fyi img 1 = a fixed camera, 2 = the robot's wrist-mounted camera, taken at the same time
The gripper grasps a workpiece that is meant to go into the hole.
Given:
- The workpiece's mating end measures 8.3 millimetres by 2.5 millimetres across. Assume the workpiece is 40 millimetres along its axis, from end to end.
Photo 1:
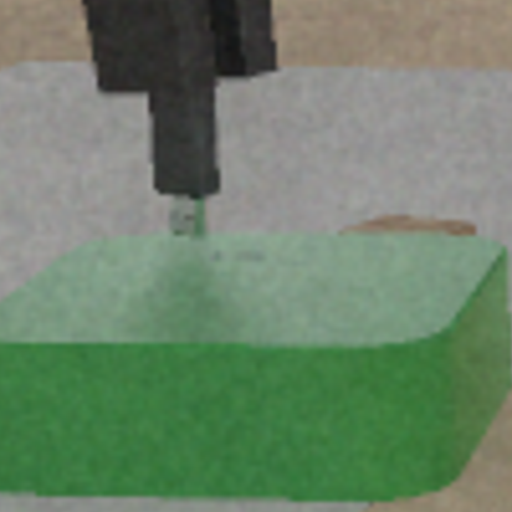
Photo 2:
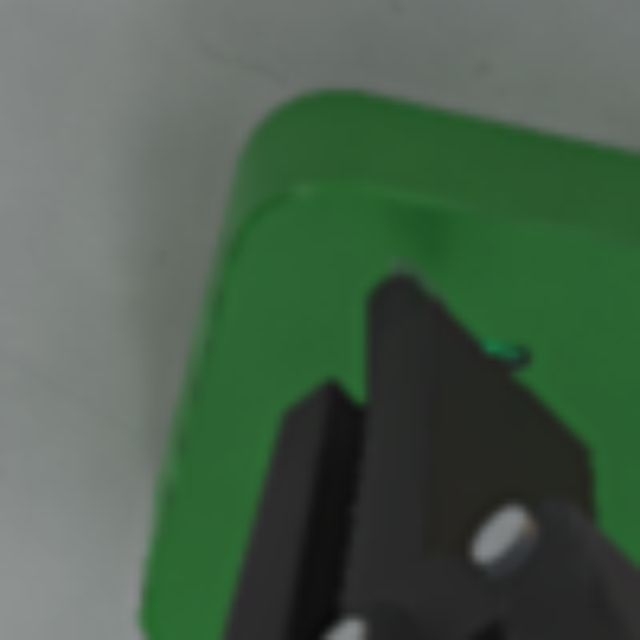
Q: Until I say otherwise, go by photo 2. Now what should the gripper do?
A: Turn the workpiece 33° counterclockwise, as seen from its back end. Shift the workpiece 7 mm right and 11 mm to the far side. Then guide it straight in.
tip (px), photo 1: [189, 234]
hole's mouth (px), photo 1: [238, 256]
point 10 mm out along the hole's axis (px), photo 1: [235, 195]
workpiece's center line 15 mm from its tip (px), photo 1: [184, 144]
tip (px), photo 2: [418, 280]
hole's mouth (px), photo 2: [491, 353]
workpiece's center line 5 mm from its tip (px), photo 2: [419, 306]
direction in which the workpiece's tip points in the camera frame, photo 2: [-0.06, -0.47, 0.88]
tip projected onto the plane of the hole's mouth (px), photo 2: [417, 272]
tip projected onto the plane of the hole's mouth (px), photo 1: [189, 244]
